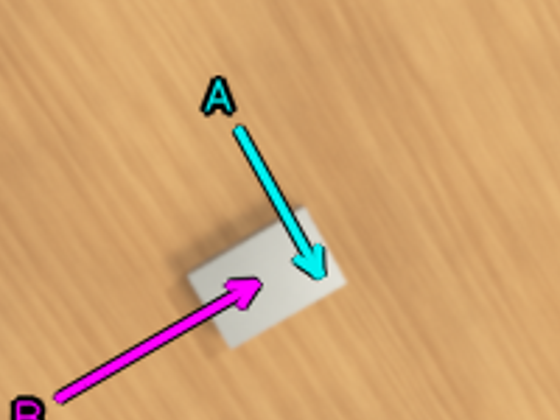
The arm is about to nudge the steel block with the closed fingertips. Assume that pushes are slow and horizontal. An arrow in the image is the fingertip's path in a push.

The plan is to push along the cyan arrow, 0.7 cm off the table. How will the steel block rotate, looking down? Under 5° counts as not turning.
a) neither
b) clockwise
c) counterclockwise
b

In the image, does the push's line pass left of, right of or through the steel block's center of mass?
Right of it

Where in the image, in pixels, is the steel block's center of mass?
(265, 275)

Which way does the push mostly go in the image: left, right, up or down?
down
